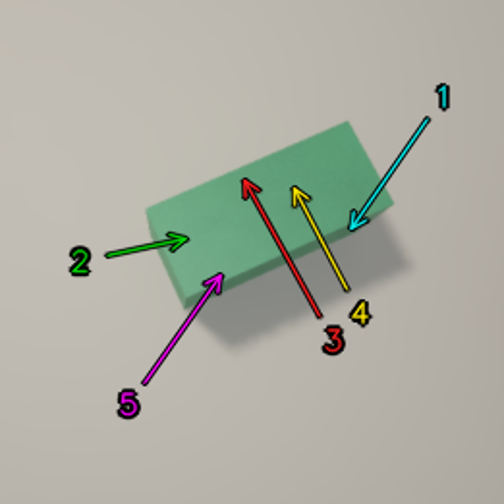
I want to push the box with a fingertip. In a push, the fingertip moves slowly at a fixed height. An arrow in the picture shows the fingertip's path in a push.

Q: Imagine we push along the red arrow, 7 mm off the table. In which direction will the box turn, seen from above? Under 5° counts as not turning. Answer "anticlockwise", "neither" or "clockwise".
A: anticlockwise
